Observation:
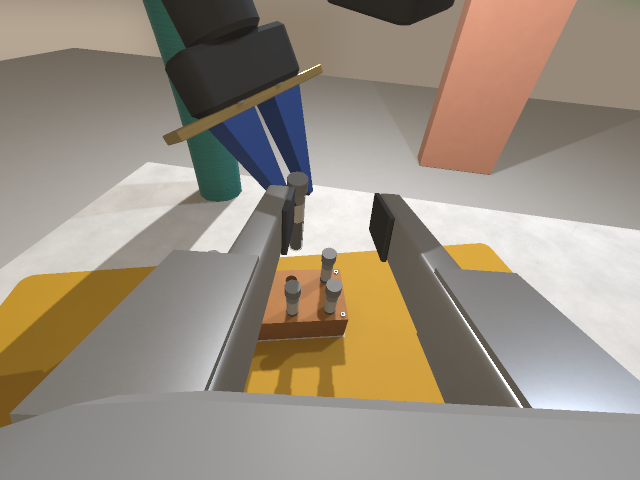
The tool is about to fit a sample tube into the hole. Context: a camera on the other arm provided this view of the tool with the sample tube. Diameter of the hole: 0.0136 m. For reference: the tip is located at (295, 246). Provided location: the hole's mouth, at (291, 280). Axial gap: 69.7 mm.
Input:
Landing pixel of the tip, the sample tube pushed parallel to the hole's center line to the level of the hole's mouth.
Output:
(294, 285)
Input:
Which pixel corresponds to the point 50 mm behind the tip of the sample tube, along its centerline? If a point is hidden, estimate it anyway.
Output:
(296, 212)
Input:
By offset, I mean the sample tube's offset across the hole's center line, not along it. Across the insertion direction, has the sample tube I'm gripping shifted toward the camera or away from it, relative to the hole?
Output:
It has shifted toward the camera.
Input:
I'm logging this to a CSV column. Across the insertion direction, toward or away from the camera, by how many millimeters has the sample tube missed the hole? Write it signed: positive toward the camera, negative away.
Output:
8
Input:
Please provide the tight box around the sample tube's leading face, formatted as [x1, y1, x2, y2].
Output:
[289, 241, 301, 251]
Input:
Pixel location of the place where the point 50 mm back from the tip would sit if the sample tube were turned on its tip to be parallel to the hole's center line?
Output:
(296, 208)
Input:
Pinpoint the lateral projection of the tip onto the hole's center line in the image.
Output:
(291, 240)
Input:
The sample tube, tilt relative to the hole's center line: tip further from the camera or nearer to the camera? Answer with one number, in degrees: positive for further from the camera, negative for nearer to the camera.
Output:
5.5
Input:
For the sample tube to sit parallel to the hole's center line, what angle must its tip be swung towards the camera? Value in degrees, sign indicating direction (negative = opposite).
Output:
5.5
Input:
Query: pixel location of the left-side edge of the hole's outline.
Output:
(285, 280)
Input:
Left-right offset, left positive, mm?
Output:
-4 mm
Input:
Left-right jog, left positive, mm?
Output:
4 mm
